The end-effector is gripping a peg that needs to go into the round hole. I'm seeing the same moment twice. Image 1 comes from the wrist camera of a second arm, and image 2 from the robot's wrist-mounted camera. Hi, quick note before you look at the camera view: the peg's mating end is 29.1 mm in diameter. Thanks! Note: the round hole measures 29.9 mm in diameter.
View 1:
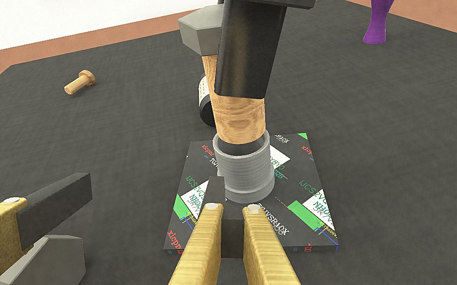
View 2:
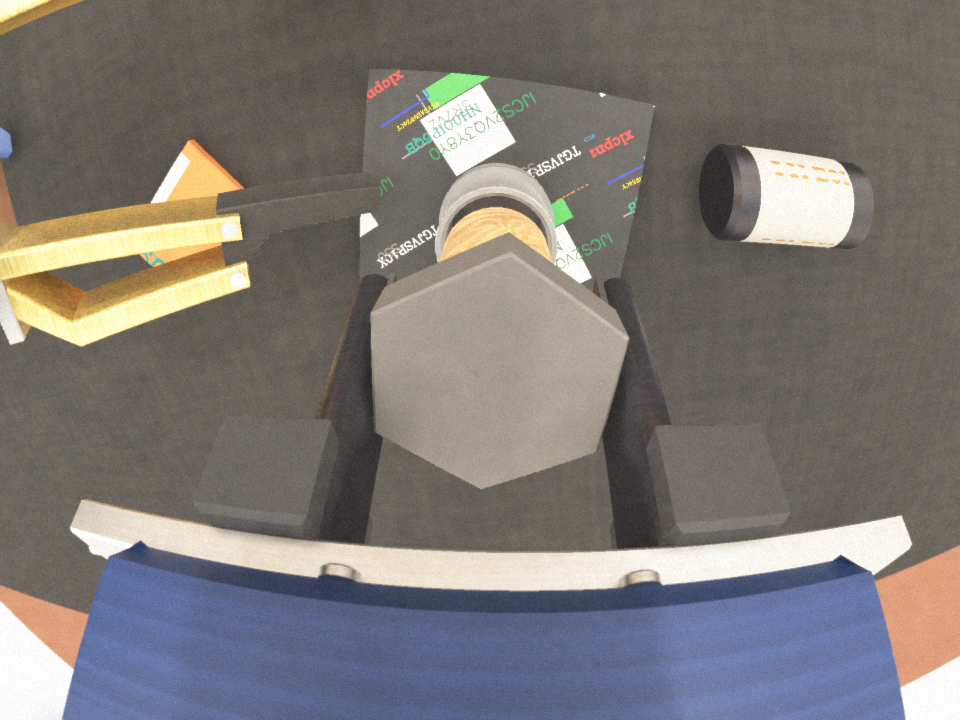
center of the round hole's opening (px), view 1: (240, 138)
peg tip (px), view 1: (241, 128)
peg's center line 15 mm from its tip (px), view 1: (238, 107)
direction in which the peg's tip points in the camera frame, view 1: [0.13, 0.77, 0.63]
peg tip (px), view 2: (495, 258)
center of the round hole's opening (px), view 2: (496, 247)
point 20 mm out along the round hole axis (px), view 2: (496, 270)
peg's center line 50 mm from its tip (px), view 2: (494, 346)
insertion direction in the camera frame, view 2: [0.03, -0.49, 0.87]
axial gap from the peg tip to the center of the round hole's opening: 0.8 cm
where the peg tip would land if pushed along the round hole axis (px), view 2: (496, 250)
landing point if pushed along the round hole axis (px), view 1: (242, 138)

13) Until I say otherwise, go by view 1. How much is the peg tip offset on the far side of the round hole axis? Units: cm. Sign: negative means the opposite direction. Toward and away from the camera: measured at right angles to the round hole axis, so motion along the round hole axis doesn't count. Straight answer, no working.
0.0

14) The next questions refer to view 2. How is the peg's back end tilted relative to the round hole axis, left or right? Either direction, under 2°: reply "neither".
neither
